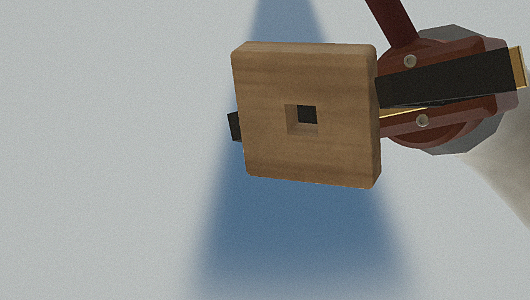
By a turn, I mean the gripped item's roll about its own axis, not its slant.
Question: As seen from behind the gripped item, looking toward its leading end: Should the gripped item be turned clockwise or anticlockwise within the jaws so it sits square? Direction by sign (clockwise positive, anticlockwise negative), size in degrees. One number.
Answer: +16.2
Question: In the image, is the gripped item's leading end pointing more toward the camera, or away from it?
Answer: Toward
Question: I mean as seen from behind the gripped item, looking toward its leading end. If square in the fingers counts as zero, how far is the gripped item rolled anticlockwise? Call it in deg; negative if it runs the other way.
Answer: +16.2
